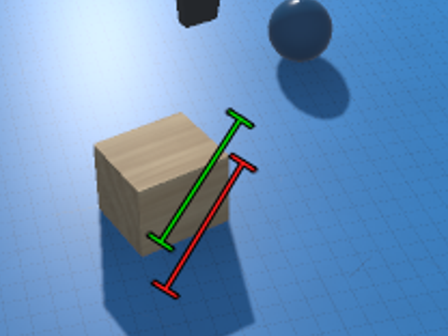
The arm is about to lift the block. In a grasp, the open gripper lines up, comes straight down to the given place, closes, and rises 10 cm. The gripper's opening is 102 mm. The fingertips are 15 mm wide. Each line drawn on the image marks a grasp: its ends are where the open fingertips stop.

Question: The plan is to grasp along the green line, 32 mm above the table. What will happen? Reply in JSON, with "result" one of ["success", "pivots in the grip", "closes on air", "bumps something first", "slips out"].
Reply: {"result": "slips out"}
